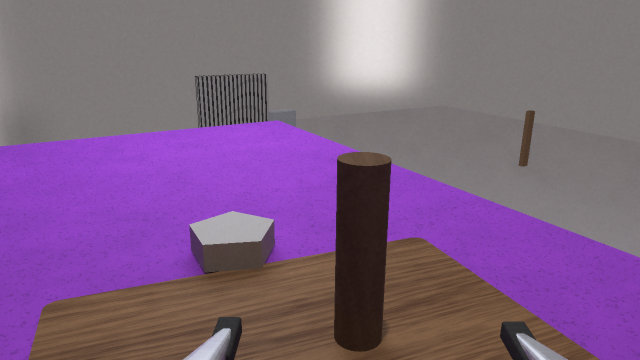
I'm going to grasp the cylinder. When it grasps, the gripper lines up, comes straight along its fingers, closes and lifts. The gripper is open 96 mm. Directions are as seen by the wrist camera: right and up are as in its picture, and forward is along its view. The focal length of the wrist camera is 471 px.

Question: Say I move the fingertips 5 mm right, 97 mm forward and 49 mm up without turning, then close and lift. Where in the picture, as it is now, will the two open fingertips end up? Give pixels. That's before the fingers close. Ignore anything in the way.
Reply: (278, 188) and (445, 191)

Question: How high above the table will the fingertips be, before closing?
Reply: 102 mm

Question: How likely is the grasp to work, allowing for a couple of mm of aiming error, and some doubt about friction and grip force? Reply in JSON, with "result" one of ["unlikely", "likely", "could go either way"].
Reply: {"result": "likely"}
